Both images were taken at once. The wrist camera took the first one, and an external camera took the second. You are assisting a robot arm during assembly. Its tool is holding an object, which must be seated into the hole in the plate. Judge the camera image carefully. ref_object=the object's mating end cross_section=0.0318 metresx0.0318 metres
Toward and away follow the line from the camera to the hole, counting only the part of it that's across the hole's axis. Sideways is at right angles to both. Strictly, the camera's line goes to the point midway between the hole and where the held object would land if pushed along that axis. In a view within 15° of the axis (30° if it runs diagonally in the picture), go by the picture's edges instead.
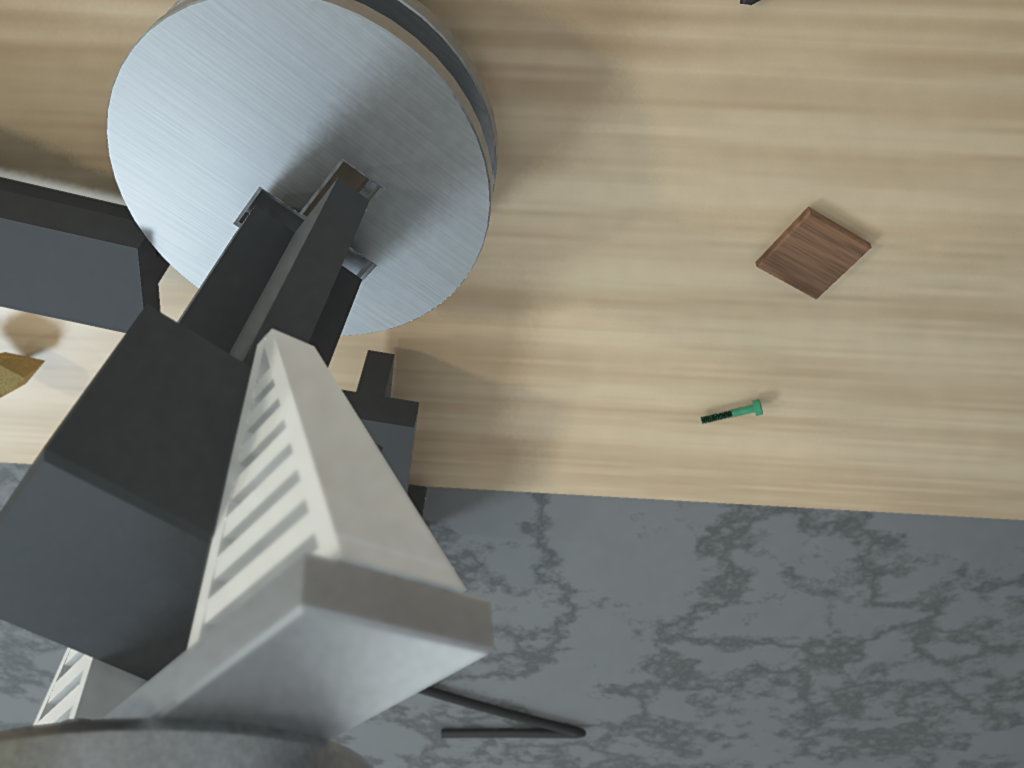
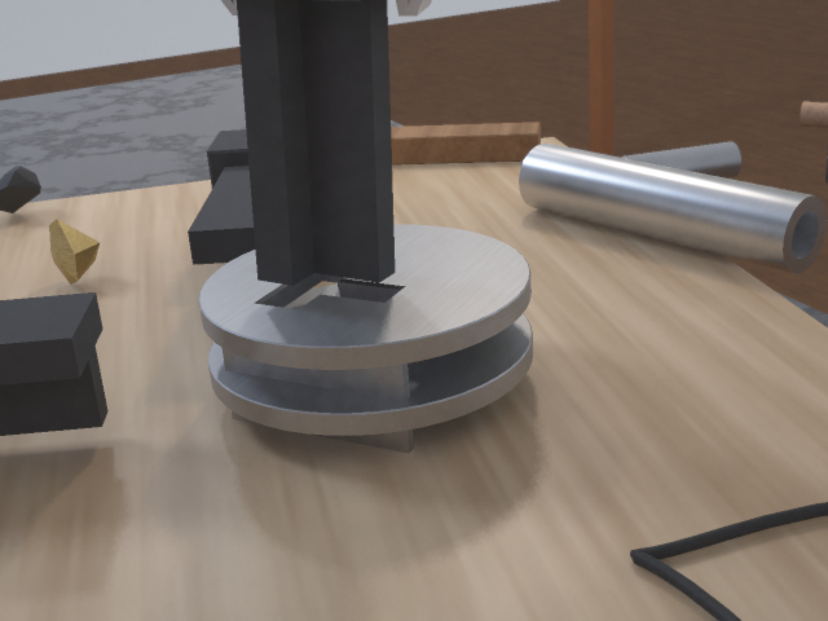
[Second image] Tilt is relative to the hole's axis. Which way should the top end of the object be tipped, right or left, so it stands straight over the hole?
It should be tipped left.
